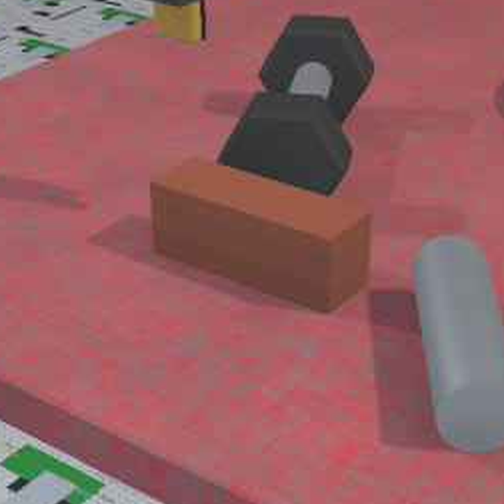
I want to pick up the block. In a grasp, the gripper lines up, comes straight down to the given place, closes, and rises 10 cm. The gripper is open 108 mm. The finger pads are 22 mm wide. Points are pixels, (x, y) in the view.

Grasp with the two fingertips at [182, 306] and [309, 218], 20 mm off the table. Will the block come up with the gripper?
Yes.
